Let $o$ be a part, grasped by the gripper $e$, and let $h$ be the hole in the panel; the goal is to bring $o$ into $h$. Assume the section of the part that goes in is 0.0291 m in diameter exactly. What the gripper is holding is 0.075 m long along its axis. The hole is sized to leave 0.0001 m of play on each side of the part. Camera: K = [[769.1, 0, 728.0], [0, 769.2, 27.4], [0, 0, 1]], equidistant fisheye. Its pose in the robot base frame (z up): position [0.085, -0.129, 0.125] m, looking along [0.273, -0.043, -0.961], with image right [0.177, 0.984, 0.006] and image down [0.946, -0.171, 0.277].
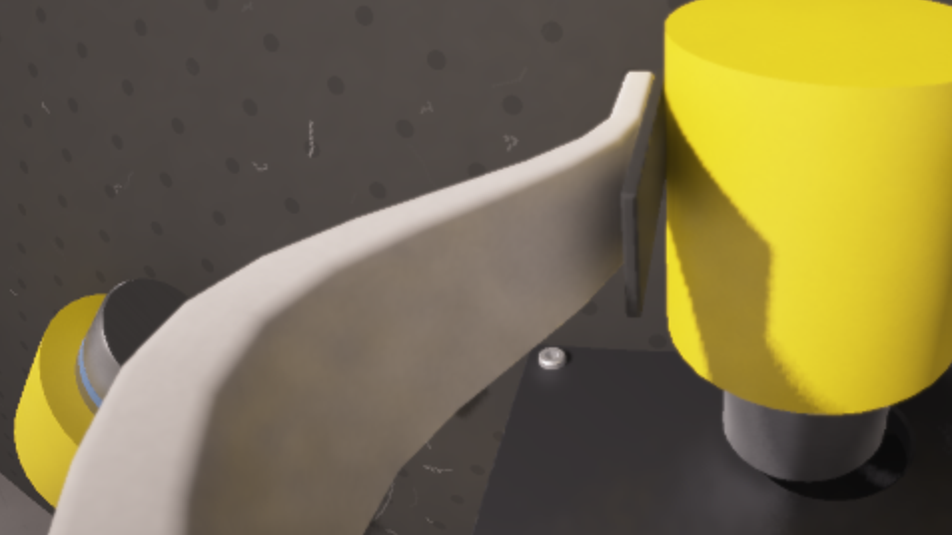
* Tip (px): (803, 425)
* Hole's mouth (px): (832, 437)
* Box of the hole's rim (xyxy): [751, 385, 911, 497]
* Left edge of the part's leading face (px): (728, 416)
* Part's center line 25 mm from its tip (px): (814, 320)
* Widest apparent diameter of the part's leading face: 152 px
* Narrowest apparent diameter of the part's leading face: 104 px
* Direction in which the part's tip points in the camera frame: [-0.02, 0.96, 0.28]
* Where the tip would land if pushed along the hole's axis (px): (802, 433)
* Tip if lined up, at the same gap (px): (833, 429)
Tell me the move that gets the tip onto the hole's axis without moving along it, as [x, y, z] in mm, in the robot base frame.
[1.1, 5.2, 1.3]
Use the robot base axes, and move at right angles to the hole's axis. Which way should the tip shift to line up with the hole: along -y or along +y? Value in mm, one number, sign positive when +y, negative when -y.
5.2
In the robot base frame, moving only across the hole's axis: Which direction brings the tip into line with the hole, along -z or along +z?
+z
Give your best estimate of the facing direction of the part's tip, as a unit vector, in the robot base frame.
[0.98, -0.20, 0.00]
